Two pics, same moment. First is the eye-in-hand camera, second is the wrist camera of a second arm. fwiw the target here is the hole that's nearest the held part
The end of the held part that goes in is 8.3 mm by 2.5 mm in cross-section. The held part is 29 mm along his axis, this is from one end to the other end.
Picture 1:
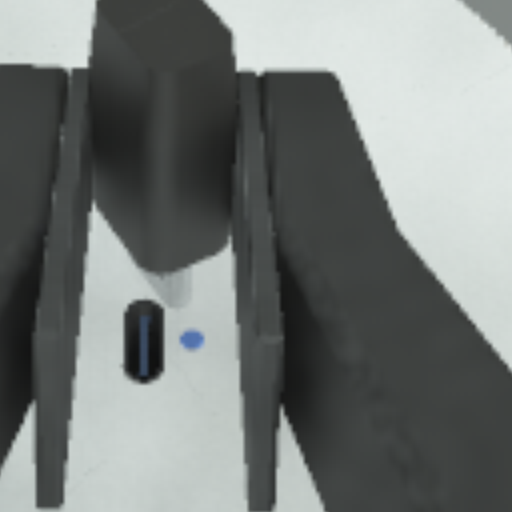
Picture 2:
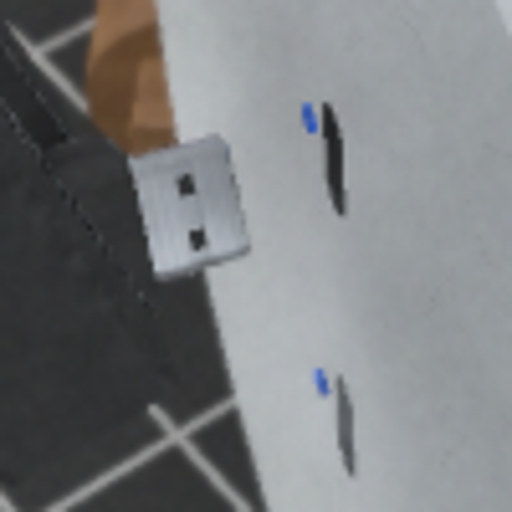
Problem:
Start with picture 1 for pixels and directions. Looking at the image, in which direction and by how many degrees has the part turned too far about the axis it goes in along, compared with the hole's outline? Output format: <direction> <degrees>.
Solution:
counterclockwise 31
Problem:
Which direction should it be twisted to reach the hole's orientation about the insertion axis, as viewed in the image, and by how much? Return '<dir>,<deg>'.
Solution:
clockwise,31
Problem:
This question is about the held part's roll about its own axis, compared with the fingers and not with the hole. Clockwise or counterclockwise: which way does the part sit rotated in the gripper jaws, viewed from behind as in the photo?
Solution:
Counterclockwise
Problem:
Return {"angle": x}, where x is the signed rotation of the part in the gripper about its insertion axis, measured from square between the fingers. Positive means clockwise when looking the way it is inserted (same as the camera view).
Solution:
{"angle": -31}
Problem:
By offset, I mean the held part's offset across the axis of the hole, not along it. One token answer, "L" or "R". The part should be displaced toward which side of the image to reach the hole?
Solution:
L
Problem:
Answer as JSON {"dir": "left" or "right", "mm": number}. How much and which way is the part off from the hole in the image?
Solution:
{"dir": "right", "mm": 1}
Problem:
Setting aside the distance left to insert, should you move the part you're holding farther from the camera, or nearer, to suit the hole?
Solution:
Nearer
